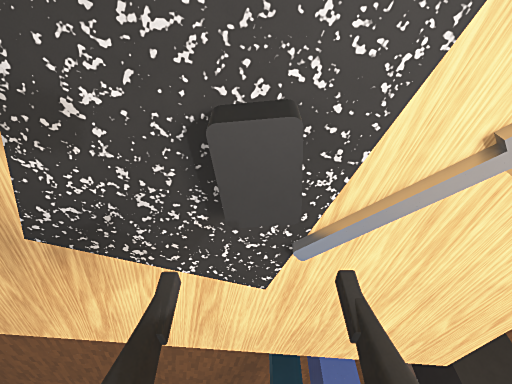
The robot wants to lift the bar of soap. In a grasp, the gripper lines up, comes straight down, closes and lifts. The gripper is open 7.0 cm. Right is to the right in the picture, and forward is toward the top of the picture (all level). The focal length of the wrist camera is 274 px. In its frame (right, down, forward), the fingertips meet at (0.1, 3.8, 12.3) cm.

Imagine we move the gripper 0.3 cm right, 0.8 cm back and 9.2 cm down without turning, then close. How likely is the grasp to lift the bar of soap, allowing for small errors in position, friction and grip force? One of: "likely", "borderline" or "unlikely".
likely
